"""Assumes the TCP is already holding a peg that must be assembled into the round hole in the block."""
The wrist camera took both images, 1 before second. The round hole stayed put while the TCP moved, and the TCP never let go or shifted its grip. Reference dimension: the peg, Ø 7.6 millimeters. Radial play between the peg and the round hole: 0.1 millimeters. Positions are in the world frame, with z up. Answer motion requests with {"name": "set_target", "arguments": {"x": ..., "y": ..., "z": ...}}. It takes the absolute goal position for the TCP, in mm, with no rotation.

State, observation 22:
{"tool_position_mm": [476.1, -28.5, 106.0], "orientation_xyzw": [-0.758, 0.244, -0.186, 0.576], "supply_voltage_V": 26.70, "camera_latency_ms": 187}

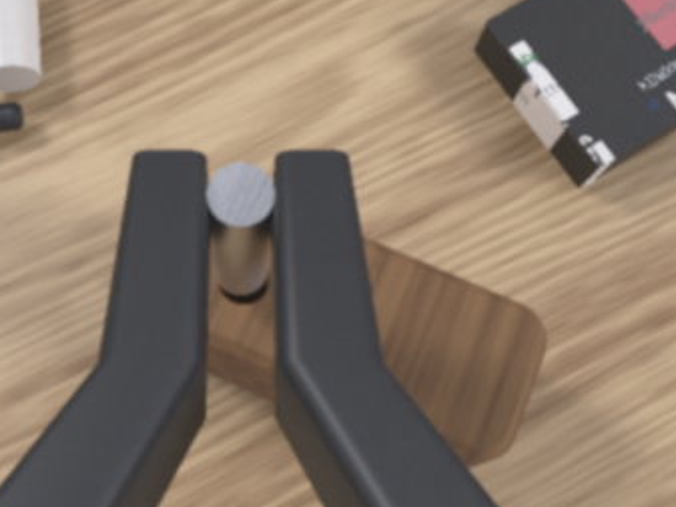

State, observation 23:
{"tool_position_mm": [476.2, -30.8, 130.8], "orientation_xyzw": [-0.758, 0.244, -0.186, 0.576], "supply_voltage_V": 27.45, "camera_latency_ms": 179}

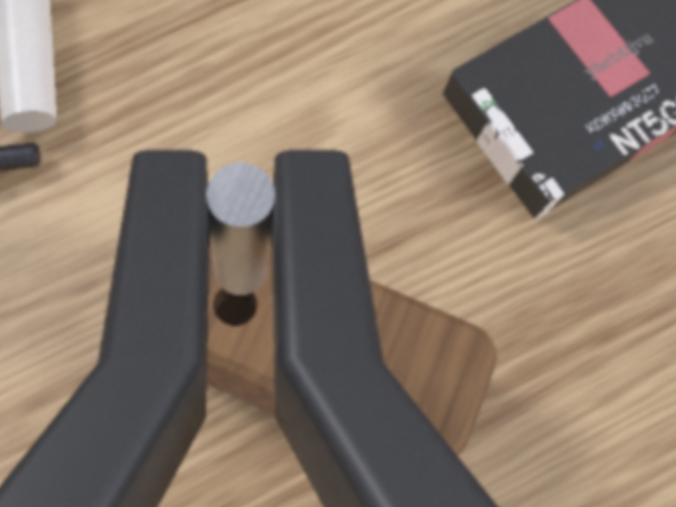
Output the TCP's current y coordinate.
-30.8 mm
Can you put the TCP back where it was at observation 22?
{"name": "set_target", "arguments": {"x": 476.1, "y": -28.5, "z": 106.0}}
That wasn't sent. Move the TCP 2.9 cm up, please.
{"name": "set_target", "arguments": {"x": 476.2, "y": -30.8, "z": 159.8}}
